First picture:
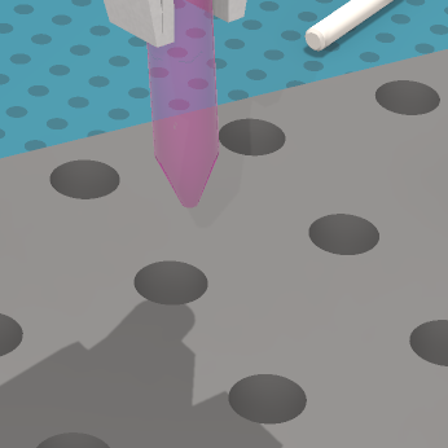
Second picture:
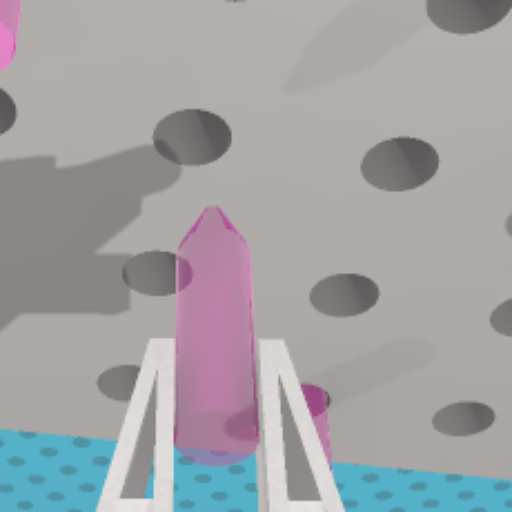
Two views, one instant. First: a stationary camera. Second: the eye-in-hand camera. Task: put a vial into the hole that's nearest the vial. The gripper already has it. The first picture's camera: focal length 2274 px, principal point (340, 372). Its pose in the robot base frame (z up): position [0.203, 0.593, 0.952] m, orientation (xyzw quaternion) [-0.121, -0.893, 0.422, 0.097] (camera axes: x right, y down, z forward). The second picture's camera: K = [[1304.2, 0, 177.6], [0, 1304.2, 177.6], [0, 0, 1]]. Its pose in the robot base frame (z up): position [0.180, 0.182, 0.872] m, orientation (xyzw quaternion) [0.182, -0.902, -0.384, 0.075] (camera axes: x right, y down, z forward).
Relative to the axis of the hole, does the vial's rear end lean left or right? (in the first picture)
Left
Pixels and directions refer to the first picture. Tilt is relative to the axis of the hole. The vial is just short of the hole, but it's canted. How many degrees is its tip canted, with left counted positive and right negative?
-5°
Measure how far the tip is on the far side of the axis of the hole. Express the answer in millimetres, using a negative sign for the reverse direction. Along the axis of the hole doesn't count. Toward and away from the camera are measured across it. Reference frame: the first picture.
1.4
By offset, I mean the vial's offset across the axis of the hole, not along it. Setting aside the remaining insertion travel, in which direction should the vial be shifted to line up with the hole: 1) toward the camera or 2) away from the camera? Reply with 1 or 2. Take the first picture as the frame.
1
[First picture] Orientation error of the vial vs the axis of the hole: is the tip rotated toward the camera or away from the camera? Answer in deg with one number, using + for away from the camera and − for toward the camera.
-6
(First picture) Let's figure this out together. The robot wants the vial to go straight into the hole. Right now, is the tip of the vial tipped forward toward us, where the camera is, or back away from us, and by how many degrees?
Forward toward us, 6 degrees.
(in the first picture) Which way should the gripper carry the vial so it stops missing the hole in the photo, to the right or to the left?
It should carry it to the left.
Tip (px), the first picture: (189, 203)
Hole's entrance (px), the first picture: (171, 282)
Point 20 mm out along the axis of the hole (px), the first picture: (174, 179)
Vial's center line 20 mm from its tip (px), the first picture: (183, 89)
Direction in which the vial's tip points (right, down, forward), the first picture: [0.01, 0.83, 0.55]
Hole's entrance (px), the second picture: (192, 138)
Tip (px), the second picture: (212, 212)
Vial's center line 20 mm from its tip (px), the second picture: (214, 310)
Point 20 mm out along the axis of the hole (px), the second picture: (192, 238)
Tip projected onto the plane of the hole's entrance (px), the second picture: (211, 140)
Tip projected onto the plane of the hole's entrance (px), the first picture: (187, 278)
